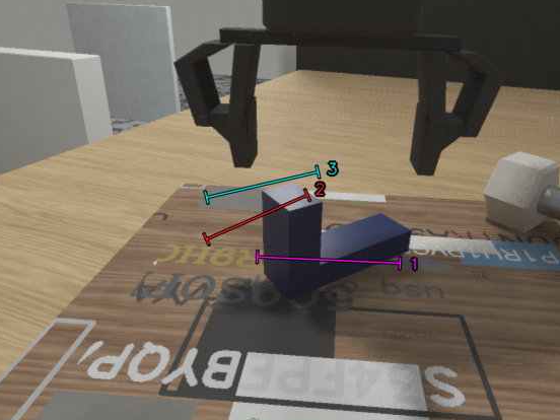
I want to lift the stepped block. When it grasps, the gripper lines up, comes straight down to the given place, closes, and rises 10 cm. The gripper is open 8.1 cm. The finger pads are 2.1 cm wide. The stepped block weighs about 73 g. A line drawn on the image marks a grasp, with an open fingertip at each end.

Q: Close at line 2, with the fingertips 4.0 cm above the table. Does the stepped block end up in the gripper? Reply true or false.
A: true
